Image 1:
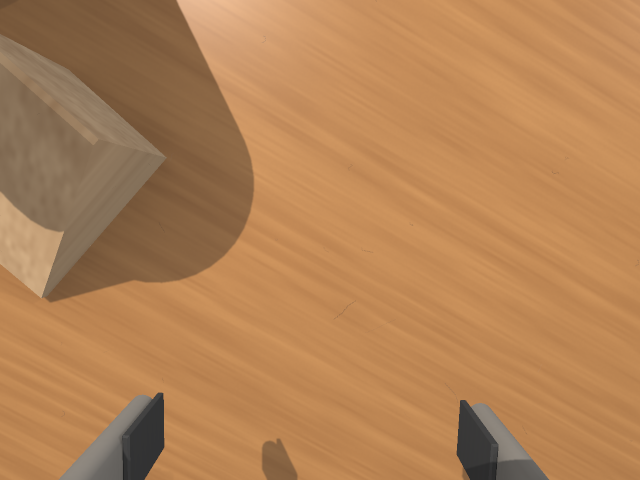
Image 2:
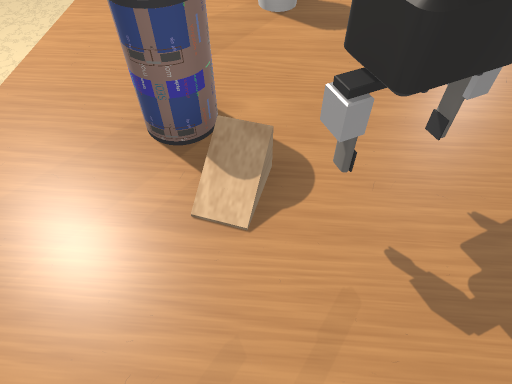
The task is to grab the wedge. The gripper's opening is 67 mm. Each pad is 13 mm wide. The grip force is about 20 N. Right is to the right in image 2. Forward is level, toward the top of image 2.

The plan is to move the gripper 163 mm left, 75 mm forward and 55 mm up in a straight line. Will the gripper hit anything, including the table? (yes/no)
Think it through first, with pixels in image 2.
Path of the gripper's tip: (390, 149) to (140, 11)
Height above the table: 54 mm to 109 mm
After 174 mm, a finger hits the can at (203, 7).
Answer: yes
